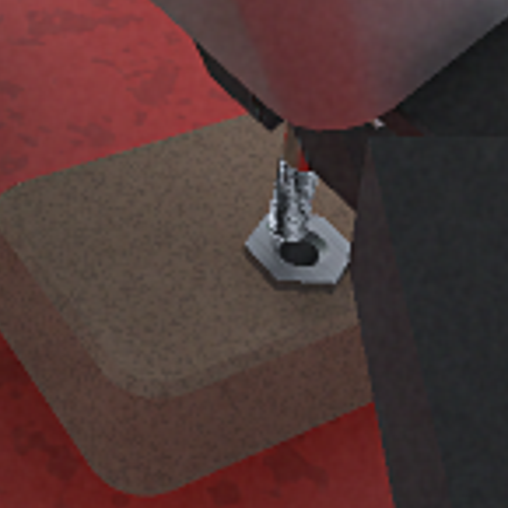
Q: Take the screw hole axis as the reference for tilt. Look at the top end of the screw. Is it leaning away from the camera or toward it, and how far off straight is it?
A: Toward the camera, 6.2 degrees

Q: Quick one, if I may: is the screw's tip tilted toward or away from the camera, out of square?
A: Away

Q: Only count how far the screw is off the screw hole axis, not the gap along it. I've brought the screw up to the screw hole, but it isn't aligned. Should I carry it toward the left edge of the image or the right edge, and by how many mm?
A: The right edge, 2.5 mm

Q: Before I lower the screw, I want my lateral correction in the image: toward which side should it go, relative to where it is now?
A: The right.

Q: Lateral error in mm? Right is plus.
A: -2.5 mm
